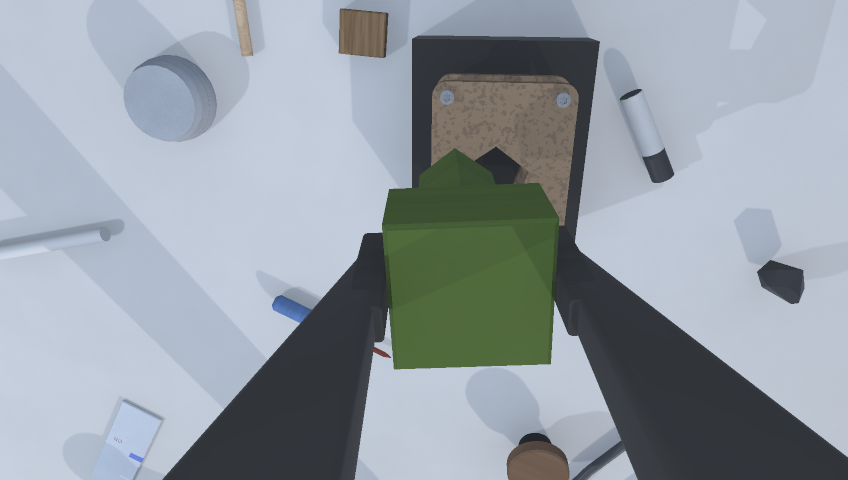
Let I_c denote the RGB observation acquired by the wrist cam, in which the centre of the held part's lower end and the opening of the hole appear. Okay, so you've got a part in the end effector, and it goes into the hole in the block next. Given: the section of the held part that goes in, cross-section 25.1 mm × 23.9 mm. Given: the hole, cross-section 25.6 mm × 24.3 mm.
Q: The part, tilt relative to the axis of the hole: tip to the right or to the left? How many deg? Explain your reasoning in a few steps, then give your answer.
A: Tip at [455, 183]
50 mm back along its center line: [463, 241]
If it were straight, that would be at [446, 238]
The difference has a component of 17.4 px to the right
At about 3.67 px/mm, that's 17.4 / 3.67 = 4.7 mm
Its back end leans asin(4.7 / 50) = 5° that way, so its tip points to the left
Final answer: Left, 5°
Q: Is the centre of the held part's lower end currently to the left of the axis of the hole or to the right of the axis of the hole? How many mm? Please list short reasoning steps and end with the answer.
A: Tip at [455, 183], hole at [494, 181]
Gap along the axis ≈ 17.4 mm
Pushed straight in, it lands at [457, 170]
Its miss has a component of 36.9 px to the left
Scale that way ≈ 2.62 px/mm
Offset = 36.9 / 2.62 = 14.1 mm
Final answer: Left, 14.1 mm
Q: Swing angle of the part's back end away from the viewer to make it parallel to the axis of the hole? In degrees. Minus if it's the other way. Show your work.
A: If it were straight, the part would be seen about 17° from end-on
It's seen about 18° from end-on
Its back end leans 18 - 17 = 1° away from the viewer, so its tip points toward the viewer
Final answer: -1
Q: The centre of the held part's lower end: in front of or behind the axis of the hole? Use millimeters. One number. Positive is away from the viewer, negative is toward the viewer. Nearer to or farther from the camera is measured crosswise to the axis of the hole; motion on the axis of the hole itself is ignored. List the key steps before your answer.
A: Tip at [455, 183], hole at [494, 181]
Gap along the axis ≈ 17.4 mm
Pushed straight in, it lands at [457, 170]
Its miss has a component of 8.8 px toward the viewer
Scale that way ≈ 2.53 px/mm
Offset = 8.8 / 2.53 = 3.5 mm
Final answer: -3.5
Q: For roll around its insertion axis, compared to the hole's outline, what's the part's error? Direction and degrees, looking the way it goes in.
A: Counterclockwise 3°
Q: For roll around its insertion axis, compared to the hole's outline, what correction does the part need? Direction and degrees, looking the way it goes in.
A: Clockwise 3°
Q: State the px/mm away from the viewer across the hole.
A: 2.5
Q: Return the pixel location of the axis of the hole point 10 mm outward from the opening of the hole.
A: [494, 189]
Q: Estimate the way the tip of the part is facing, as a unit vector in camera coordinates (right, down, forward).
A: [0.01, -0.41, 0.91]
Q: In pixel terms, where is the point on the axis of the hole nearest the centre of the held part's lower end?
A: [494, 195]
